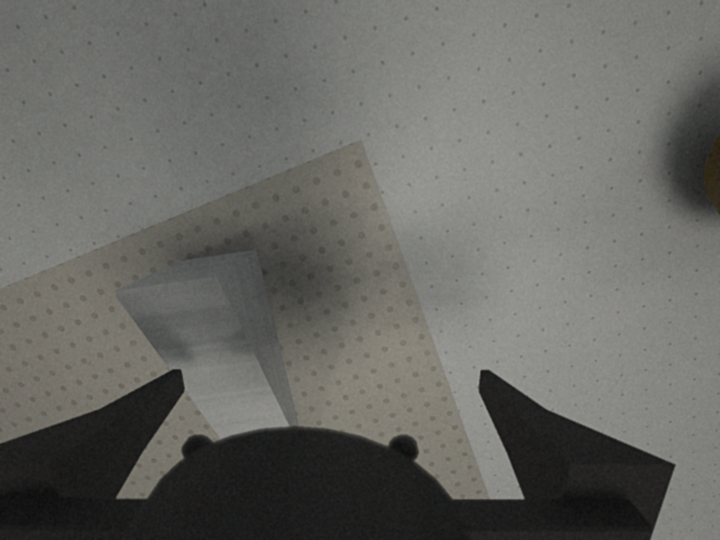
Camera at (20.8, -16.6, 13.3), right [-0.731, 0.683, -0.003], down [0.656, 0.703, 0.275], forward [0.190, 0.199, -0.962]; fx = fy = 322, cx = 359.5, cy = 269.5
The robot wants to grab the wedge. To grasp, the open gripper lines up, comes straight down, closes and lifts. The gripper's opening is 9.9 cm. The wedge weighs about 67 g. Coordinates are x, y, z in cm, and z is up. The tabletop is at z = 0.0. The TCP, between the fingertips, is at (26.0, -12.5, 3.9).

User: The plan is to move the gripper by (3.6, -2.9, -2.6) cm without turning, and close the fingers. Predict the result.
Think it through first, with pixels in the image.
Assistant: Open fingertips: (108, 348) and (346, 348)
Their height above the table: 1.3 cm
Way in: clear.
The fingers overlap it by 1.6 cm from their tips.
Width at the pads: 3.5 cm
Once gripped, the pads press on it about 10° from head-on.
Weight: about 67 g
Center of mass: (229, 350), 0.2 cm horizontally from the middle of where it's gripped
The pads can hold that.
Answer: It's held firmly, and lifts cleanly.

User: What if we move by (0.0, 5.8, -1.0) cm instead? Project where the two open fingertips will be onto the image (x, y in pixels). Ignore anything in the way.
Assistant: (311, 455) and (558, 456)

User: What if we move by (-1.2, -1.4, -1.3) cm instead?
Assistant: (192, 312) and (470, 312)

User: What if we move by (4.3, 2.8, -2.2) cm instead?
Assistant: (198, 447) and (421, 447)
